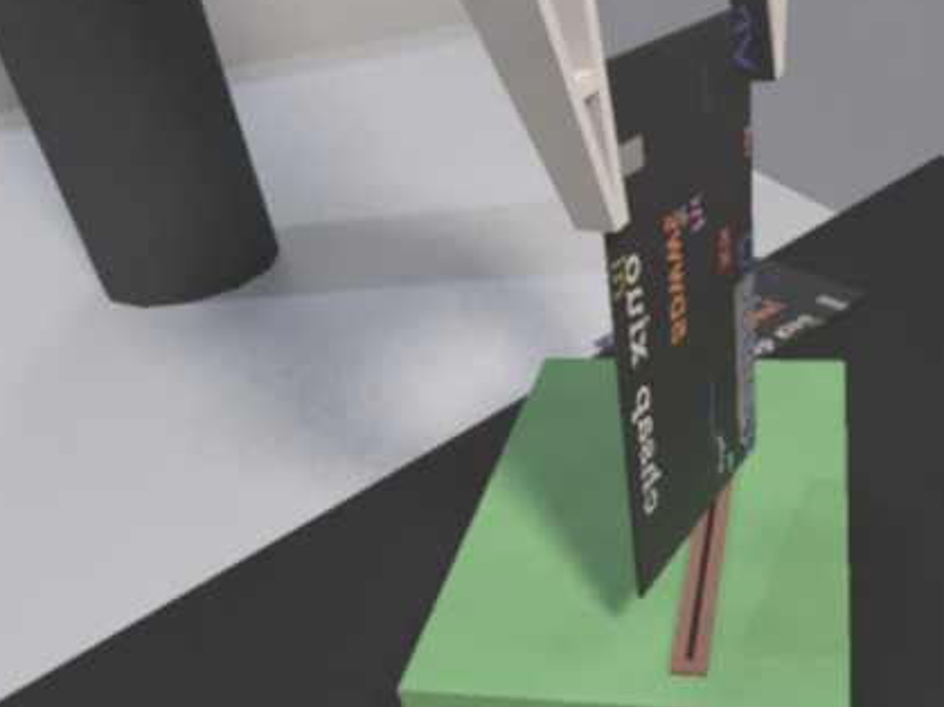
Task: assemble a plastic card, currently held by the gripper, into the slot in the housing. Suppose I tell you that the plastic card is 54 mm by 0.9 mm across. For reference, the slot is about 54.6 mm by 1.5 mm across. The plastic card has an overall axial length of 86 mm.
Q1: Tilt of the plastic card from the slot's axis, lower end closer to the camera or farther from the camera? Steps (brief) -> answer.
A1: If it were straight, the plastic card would be seen about 50° from end-on
It's seen about 55° from end-on
Its rear end leans 55 - 50 = 5° farther from the camera, so its lower end points closer to the camera
Answer: Closer

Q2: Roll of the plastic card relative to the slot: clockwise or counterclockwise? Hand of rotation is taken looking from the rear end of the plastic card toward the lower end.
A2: Clockwise
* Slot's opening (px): (705, 555)
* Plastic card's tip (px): (703, 514)
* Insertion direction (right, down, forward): [0.07, 0.80, 0.60]
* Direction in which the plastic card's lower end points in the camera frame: [0.06, 0.85, 0.52]
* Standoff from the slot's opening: 10.4 mm
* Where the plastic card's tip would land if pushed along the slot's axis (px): (705, 554)
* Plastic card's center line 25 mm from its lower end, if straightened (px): (697, 405)
